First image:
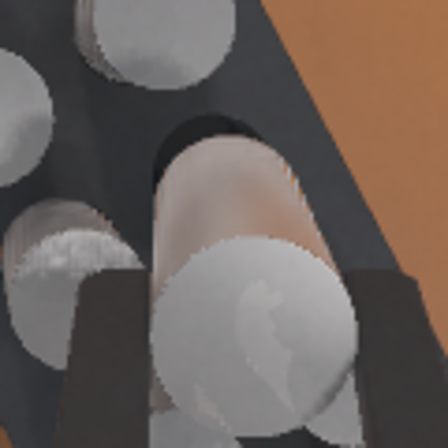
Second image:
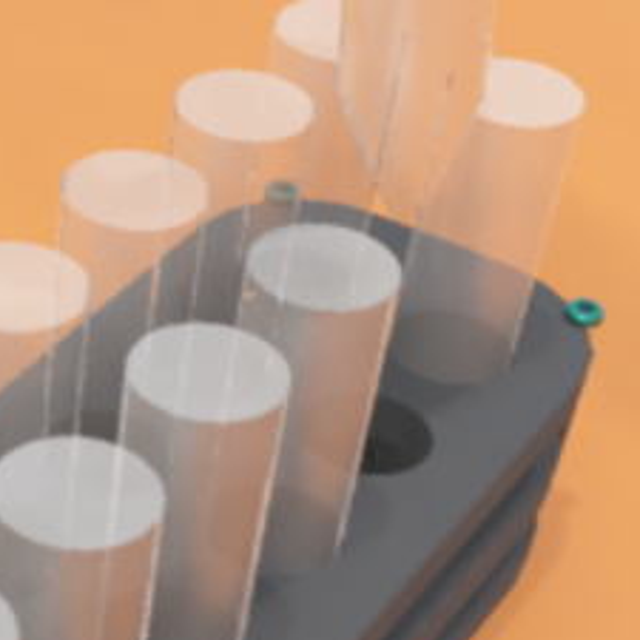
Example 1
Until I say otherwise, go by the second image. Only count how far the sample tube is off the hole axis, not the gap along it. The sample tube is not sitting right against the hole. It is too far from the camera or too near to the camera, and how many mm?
Too far from the camera, by 3.2 mm.

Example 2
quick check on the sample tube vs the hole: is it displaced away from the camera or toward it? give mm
away from the camera, 3.2 mm

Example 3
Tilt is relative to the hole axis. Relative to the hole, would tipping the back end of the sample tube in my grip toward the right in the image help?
Yes

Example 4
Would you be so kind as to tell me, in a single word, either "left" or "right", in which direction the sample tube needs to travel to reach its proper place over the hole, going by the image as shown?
right

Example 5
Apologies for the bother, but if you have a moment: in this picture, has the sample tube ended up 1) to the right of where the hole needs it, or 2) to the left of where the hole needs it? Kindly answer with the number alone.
2

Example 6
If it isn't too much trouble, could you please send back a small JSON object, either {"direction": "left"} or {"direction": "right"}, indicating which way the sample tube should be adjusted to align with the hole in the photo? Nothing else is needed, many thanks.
{"direction": "right"}
